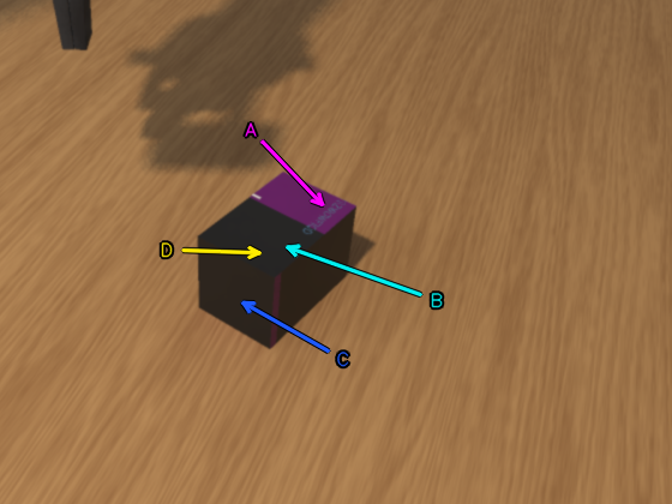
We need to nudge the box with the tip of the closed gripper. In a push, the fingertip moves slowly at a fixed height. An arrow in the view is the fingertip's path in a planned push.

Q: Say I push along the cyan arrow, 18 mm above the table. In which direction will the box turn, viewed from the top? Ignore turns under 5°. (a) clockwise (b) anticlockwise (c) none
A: b

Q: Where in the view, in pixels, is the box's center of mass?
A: [276, 257]

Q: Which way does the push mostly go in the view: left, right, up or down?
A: left

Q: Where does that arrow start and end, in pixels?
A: From [420, 294] to [288, 247]
